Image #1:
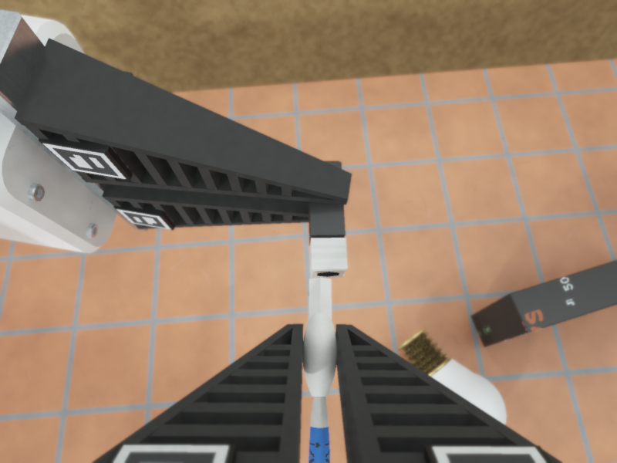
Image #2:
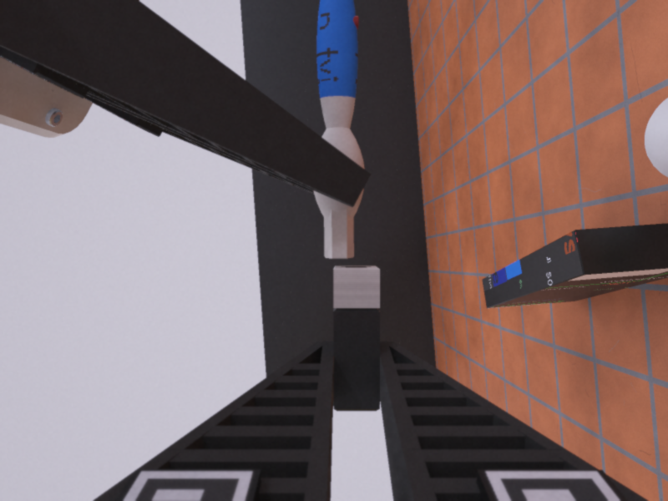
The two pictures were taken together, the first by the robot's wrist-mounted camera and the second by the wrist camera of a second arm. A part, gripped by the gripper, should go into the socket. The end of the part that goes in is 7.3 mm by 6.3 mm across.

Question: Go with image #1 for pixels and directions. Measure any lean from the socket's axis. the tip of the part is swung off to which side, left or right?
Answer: right

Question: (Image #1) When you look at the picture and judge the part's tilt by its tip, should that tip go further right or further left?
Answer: The tip should go further left.

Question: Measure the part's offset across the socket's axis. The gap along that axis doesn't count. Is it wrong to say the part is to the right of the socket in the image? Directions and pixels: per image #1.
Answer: Yes

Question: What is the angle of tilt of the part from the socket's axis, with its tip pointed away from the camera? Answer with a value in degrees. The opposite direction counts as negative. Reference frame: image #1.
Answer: 1

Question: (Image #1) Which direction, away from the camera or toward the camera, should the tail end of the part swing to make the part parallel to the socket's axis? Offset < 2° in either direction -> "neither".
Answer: neither

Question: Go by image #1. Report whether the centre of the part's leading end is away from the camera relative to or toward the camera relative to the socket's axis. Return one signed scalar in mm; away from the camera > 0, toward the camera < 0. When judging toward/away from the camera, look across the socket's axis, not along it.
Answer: -4
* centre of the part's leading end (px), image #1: (320, 280)
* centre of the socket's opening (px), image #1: (328, 274)
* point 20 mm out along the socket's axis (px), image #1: (331, 343)
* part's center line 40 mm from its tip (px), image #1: (319, 431)
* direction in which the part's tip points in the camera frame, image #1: [0.01, -0.95, 0.31]
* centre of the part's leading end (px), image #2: (339, 257)
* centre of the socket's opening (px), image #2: (356, 266)
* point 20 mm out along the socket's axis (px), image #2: (356, 187)
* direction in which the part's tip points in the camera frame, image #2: [0.01, 1.00, 0.06]
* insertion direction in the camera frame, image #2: [0.00, 1.00, 0.01]
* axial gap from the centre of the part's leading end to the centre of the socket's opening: 2 mm
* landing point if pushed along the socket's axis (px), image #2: (339, 267)
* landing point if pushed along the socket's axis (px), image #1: (319, 271)
